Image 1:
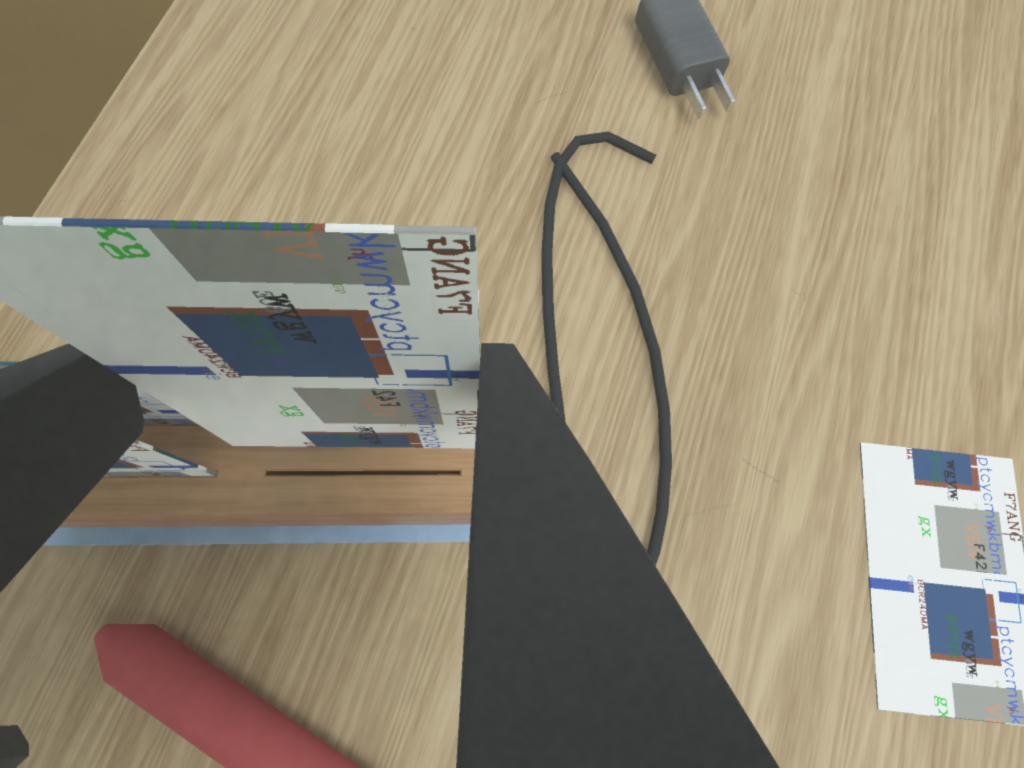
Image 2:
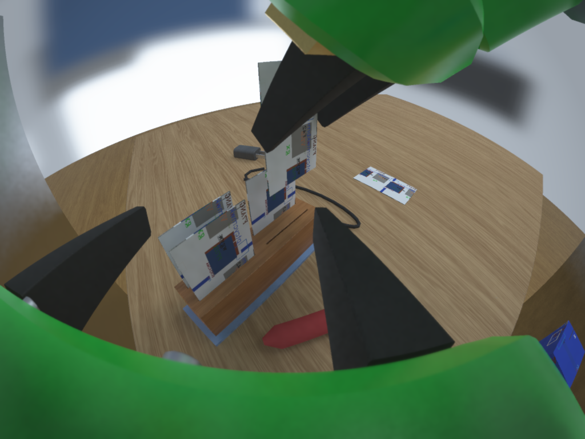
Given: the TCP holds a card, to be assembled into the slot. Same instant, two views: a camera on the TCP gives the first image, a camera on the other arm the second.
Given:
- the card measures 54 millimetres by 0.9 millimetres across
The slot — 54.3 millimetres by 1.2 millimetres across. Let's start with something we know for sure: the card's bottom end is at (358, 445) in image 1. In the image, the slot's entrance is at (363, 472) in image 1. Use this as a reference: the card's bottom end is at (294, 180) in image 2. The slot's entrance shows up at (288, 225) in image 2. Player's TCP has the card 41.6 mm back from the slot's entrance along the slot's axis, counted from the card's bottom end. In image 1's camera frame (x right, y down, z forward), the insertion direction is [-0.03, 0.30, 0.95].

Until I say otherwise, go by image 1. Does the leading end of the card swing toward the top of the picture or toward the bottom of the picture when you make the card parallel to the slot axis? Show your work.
Leading end at (358, 445)
50 mm back along its center line: (293, 363)
If it were straight, that would be at (291, 374)
The difference has a component of 11.2 px toward the top of the picture
At about 6.63 px/mm, that's 11.2 / 6.63 = 1.7 mm
Its rear end leans asin(1.7 / 50) = 2° that way, so its leading end points toward the bottom of the picture
Final answer: up

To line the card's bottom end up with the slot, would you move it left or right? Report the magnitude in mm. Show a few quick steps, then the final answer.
Leading end at (358, 445), slot at (363, 472)
Gap along the axis ≈ 41.6 mm
Pushed straight in, it lands at (387, 475)
Its miss has a component of 24.0 px right
Scale that way ≈ 3.59 px/mm
Offset = 24.0 / 3.59 = 6.7 mm
Final answer: 6.7 mm left

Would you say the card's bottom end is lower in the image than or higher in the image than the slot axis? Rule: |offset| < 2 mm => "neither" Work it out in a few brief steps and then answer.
Leading end at (358, 445), slot at (363, 472)
Gap along the axis ≈ 41.6 mm
Pushed straight in, it lands at (387, 475)
Its miss has a component of 2.6 px toward the bottom of the picture
Scale that way ≈ 3.57 px/mm
Offset = 2.6 / 3.57 = 0.7 mm
Final answer: neither

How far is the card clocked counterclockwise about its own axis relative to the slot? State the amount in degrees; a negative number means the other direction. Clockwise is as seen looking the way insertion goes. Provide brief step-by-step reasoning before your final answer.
Across its leading end, its midline runs from (239, 444) to (476, 446)
Matched to the slot, that would run from (239, 445) to (476, 444)
So it's rolled about 1° clockwise
Final answer: -1
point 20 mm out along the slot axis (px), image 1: (348, 459)
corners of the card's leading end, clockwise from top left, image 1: (240, 442), (476, 444), (476, 448), (239, 446)
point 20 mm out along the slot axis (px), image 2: (288, 206)
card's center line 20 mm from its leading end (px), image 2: (294, 156)
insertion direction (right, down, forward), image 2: [0.00, 0.74, 0.67]
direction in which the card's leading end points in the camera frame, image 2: [0.02, 0.75, 0.66]
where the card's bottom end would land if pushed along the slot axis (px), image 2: (294, 221)

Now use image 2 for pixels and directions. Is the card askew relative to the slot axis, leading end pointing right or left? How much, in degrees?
1° right
